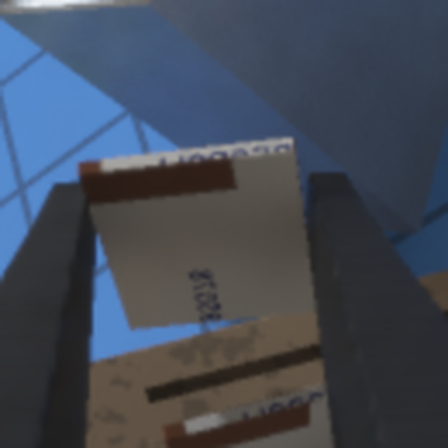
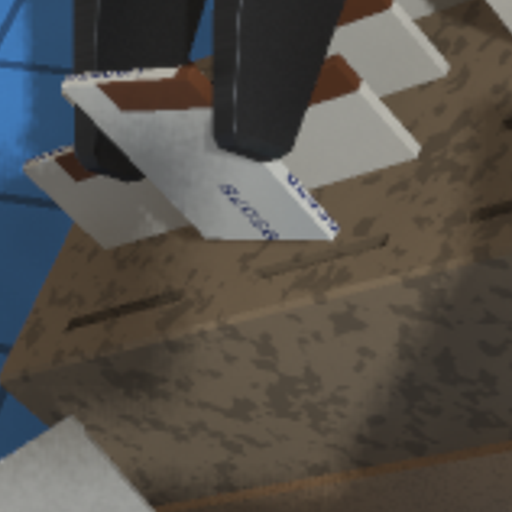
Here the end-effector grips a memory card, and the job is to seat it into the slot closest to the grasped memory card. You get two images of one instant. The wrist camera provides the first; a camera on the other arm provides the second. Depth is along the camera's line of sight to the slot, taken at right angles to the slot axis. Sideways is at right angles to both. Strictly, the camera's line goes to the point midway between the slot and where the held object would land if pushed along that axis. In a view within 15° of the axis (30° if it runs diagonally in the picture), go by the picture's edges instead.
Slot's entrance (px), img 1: (235, 373)
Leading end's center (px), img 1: (222, 315)
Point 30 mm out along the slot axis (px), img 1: (223, 242)
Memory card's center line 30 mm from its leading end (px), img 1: (187, 167)
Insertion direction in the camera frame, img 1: [0.03, 0.54, 0.84]
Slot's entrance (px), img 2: (319, 257)
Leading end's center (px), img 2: (271, 234)
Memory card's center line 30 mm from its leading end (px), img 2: (135, 86)
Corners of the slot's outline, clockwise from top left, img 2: (256, 268), (390, 232), (385, 246), (250, 281)
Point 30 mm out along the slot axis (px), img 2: (180, 112)
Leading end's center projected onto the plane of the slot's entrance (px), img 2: (313, 277)
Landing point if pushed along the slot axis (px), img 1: (226, 351)

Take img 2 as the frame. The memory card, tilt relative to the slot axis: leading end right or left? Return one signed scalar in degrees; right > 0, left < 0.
-1

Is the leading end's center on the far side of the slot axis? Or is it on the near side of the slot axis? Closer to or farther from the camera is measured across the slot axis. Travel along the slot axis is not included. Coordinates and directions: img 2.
Near side

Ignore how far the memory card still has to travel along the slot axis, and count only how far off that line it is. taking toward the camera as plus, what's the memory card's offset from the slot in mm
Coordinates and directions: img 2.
+2.6 mm

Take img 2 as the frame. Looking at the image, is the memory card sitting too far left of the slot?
Yes

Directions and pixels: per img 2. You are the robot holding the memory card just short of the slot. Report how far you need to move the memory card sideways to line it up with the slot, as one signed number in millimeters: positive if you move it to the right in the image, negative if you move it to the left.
+2.4 mm

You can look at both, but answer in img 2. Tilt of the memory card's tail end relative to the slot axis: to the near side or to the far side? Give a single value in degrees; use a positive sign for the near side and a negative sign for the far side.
4

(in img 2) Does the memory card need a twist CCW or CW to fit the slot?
It needs a 13° twist CCW.

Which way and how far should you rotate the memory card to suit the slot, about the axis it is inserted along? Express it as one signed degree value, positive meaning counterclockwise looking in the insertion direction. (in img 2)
+13°
